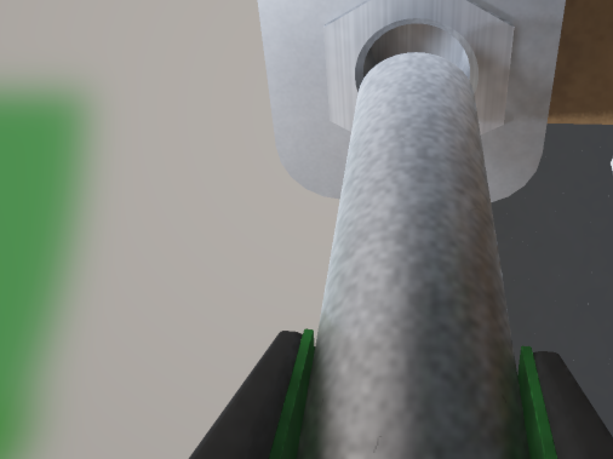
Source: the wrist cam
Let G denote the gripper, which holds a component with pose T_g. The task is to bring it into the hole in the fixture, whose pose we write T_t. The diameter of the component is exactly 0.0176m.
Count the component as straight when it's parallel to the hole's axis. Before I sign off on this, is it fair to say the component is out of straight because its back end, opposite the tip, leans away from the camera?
Yes
